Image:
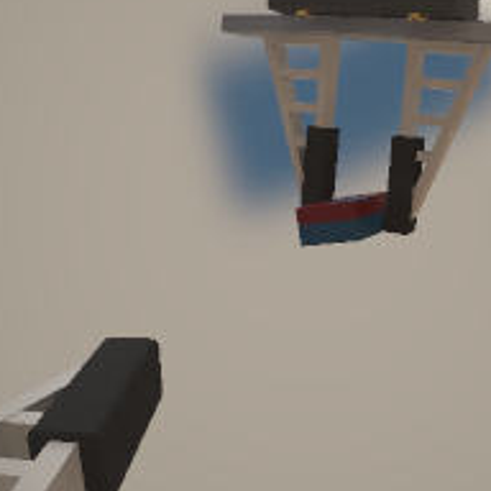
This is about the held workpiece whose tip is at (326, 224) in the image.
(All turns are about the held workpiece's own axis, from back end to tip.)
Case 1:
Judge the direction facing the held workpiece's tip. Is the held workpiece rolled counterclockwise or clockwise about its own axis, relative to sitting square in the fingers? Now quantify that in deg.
counterclockwise, 15°

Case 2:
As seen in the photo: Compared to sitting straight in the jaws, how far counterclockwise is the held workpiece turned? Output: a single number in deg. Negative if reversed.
+15

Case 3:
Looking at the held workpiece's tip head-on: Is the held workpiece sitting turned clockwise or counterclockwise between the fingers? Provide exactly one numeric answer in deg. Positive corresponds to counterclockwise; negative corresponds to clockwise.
+15

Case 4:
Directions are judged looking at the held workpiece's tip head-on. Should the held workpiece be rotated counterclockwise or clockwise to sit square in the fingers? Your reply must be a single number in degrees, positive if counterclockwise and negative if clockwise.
-15
